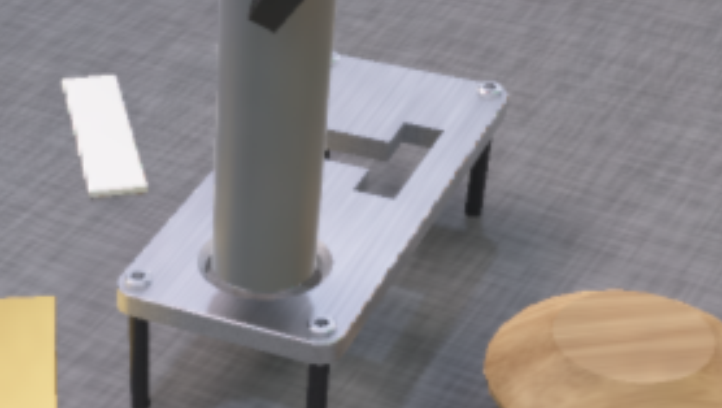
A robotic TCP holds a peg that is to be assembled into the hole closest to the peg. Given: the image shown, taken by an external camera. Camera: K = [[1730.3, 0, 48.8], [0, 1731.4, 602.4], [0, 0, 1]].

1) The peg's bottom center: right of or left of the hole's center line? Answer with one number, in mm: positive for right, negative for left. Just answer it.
-0.3

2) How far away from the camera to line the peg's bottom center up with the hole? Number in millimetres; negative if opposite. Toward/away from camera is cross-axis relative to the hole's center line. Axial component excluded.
+14.8

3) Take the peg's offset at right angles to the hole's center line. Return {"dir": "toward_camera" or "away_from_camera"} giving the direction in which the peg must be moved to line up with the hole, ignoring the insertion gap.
{"dir": "away_from_camera"}

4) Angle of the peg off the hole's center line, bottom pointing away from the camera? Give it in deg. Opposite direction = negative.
-1

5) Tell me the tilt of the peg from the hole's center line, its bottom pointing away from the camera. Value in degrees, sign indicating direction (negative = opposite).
-1

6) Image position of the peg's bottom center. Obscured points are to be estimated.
x=263, y=269

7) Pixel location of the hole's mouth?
x=264, y=261

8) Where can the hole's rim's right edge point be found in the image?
x=325, y=262

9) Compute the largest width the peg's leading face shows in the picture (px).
88 px

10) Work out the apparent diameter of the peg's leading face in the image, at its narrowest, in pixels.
47 px

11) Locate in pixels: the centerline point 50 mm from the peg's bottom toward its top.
x=273, y=71

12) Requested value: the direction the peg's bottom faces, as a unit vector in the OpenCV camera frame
[0.04, 0.73, 0.68]

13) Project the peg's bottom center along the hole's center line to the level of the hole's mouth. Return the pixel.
x=262, y=295

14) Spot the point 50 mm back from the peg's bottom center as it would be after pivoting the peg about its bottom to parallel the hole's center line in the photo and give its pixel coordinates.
x=271, y=74

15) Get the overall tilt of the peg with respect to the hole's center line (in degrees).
1 degree
